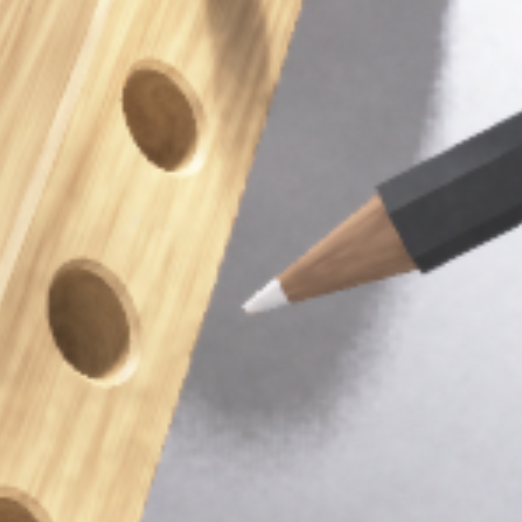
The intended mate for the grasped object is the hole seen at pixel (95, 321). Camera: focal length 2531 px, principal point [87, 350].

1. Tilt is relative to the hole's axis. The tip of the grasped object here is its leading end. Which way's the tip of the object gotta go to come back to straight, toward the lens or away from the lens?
Away

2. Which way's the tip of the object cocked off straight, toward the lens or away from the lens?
Toward

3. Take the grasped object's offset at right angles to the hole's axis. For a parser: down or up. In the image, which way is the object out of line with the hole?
down

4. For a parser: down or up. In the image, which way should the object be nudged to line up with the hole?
up

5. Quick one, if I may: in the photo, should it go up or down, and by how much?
Up, 4.6 mm

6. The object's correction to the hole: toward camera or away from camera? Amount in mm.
Toward camera, 13.5 mm.

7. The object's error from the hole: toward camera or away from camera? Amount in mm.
Away from camera, 13.5 mm.

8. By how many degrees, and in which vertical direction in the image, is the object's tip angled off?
6° down

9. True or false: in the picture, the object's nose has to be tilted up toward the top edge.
True
